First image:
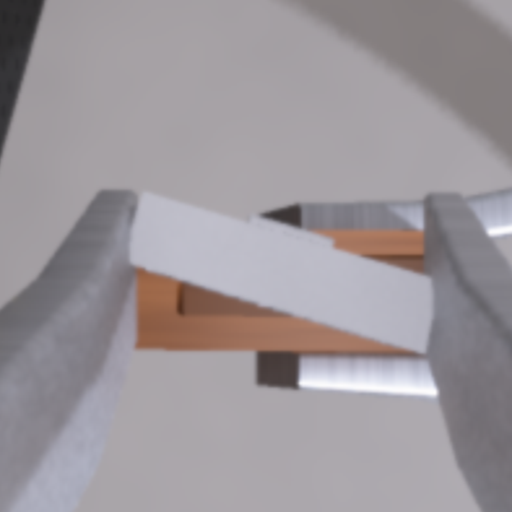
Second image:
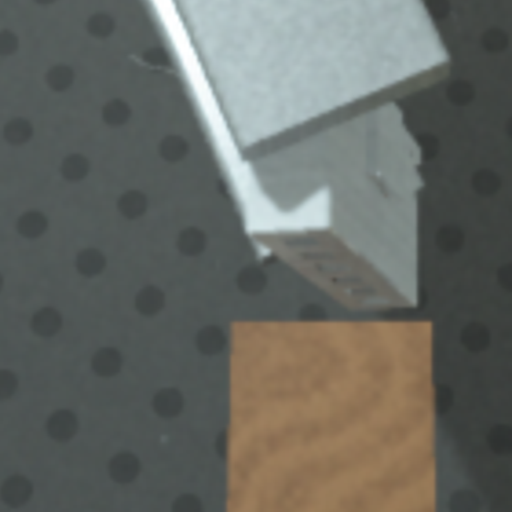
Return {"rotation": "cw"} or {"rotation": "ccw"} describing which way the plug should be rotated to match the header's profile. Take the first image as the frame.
{"rotation": "ccw"}
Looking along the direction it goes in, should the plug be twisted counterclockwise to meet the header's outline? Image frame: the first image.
Yes.
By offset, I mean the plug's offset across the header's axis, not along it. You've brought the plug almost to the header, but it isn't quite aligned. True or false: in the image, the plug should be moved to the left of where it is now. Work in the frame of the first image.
False
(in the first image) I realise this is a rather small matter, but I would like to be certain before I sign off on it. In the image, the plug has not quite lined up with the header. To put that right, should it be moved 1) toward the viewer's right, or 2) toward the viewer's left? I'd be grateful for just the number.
1
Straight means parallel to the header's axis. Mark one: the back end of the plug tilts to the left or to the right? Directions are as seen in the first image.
right
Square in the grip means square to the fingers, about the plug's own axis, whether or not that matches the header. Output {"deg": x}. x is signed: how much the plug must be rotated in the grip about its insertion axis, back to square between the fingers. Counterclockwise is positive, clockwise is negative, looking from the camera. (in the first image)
{"deg": 15}
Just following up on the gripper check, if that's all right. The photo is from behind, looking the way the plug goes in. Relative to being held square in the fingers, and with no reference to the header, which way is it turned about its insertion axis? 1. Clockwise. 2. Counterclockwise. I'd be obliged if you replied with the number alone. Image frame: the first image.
1
